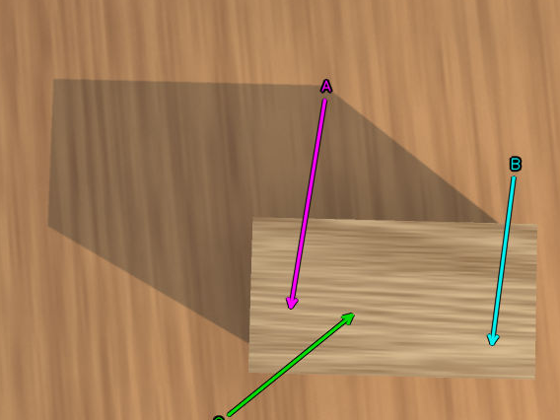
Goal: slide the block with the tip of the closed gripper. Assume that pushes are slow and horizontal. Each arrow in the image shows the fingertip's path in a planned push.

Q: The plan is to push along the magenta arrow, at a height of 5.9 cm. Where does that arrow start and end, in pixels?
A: From (324, 100) to (290, 307)

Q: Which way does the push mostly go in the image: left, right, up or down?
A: down

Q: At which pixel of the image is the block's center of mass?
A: (388, 293)

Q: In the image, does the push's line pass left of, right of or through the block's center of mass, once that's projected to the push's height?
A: Left of it

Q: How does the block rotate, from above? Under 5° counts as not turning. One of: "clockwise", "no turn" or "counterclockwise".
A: counterclockwise
